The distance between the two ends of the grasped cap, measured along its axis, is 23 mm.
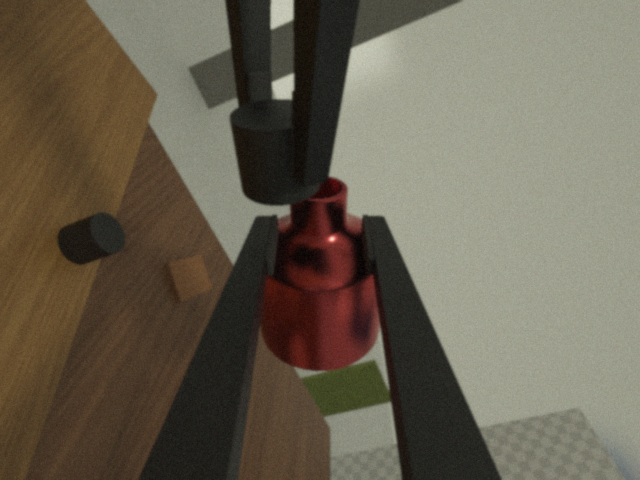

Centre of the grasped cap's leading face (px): (281, 185)
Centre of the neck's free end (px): (318, 187)
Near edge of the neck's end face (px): (320, 201)
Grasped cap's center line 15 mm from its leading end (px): (276, 140)
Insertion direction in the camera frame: [0.01, 0.82, 0.57]
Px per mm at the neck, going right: 3.0
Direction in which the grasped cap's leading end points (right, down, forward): [0.03, 0.79, 0.62]
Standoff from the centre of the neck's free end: 4.4 mm
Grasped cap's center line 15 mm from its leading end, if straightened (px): (277, 138)
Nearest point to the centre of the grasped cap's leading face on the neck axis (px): (318, 175)
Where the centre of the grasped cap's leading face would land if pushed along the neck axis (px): (282, 197)
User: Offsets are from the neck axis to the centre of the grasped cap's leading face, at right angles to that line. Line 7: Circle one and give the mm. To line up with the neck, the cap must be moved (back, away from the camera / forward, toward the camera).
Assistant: Back, away from the camera, 6.3 mm
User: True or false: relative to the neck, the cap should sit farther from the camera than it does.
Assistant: True
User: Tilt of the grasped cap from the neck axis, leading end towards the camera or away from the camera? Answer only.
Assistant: Away
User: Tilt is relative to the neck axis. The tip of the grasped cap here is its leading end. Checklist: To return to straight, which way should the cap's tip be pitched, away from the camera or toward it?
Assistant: The tip should be pitched 3° toward the camera.
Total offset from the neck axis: 13.5 mm
